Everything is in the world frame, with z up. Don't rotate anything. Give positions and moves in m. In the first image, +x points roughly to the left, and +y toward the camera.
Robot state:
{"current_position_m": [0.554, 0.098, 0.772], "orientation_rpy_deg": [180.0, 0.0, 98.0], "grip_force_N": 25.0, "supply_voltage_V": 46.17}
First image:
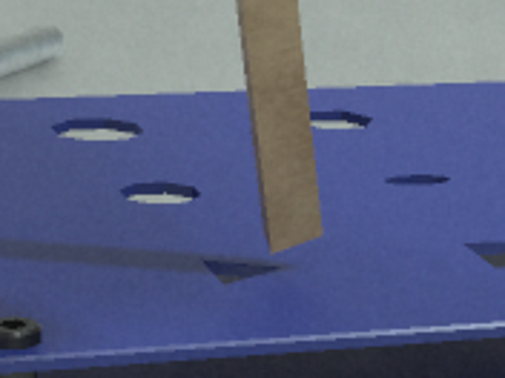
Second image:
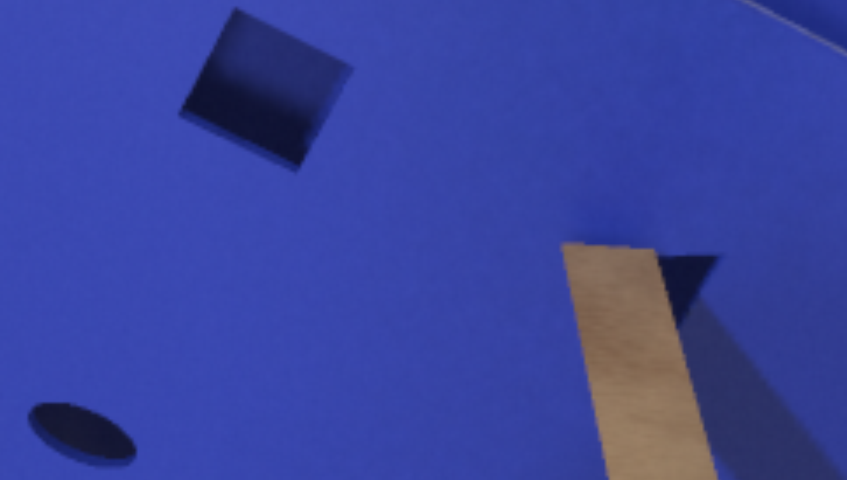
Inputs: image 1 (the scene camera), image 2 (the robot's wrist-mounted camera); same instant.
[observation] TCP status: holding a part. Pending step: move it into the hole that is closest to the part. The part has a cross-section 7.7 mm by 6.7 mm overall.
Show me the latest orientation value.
[180.0, 0.0, 98.0]
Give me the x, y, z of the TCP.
[0.554, 0.098, 0.772]
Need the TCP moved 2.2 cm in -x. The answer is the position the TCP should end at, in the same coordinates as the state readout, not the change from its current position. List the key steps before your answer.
Now at [0.554, 0.098, 0.772]
Move by [-0.022, 0.000, 0.000]
x: 0.554 - 0.022 = 0.532
y: 0.098 + 0.000 = 0.098
z: 0.772 + 0.000 = 0.772
So: [0.532, 0.098, 0.772]
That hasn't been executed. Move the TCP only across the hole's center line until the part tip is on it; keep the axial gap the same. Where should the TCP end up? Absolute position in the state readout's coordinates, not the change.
[0.560, 0.099, 0.772]
